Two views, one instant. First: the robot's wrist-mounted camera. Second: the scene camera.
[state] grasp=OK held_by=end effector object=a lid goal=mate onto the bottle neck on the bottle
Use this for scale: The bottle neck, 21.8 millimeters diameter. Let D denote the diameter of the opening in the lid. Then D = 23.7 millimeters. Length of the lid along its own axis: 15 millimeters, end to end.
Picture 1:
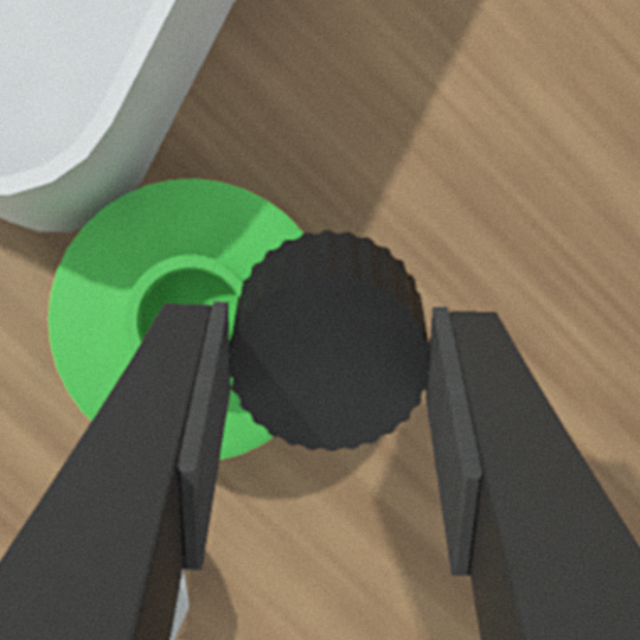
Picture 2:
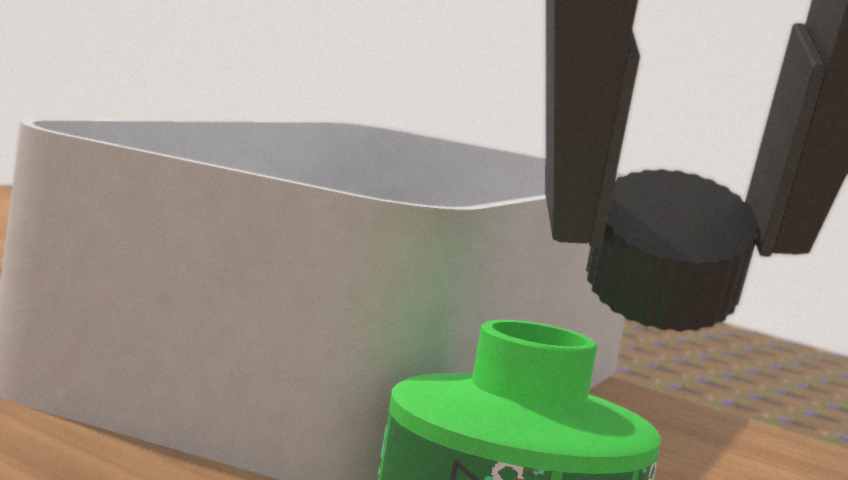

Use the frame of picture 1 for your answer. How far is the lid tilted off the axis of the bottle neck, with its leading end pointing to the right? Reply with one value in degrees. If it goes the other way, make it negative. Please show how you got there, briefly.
Leading end at (329, 316)
10 mm back along its center line: (329, 348)
If it were straight, that would be at (337, 316)
The difference has a component of 6.6 px to the left
At about 6.85 px/mm, that's 6.6 / 6.85 = 1.0 mm
Its tail end leans asin(1.0 / 10) = 6° that way, so its leading end points to the right
Final answer: 6
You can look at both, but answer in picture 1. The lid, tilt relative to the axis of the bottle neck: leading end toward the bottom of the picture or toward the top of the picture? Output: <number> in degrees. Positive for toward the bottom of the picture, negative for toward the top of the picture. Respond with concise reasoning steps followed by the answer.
Leading end at (329, 316)
10 mm back along its center line: (329, 348)
If it were straight, that would be at (337, 316)
The difference has a component of 32.7 px toward the bottom of the picture
At about 6.9 px/mm, that's 32.7 / 6.9 = 4.7 mm
Its tail end leans asin(4.7 / 10) = 28° that way, so its leading end points toward the top of the picture
Final answer: -28
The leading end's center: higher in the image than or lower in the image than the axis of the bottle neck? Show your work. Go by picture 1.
Leading end at (329, 316), bottle neck at (191, 321)
Gap along the axis ≈ 13.0 mm
Pushed straight on, it lands at (321, 317)
Its miss has a component of 4.0 px toward the top of the picture
Scale that way ≈ 6.05 px/mm
Offset = 4.0 / 6.05 = 0.7 mm
Final answer: Higher
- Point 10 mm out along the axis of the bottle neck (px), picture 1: (189, 321)
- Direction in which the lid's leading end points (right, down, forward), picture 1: [0.00, -0.51, 0.86]
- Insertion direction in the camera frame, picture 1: [-0.11, -0.04, 0.99]
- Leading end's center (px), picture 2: (662, 281)
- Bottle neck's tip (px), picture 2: (539, 333)
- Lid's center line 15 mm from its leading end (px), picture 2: (678, 216)
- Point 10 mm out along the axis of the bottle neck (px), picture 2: (548, 281)
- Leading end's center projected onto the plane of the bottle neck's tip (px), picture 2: (650, 348)
